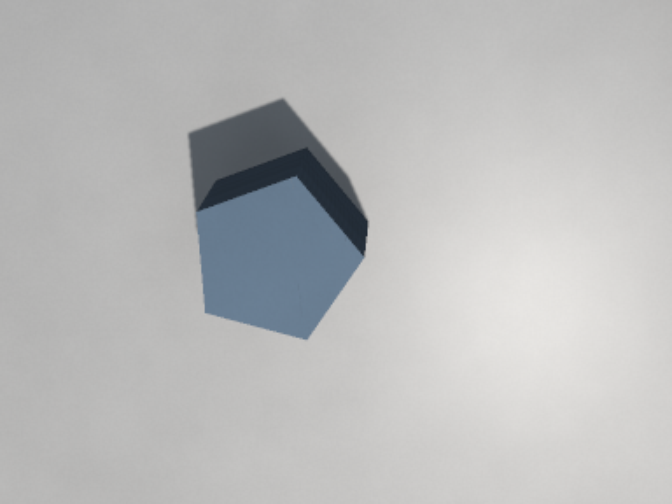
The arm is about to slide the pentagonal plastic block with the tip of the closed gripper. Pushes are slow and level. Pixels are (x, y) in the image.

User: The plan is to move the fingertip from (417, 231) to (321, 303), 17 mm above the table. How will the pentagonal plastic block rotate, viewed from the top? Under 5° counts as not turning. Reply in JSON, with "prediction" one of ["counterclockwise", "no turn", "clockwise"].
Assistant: {"prediction": "clockwise"}
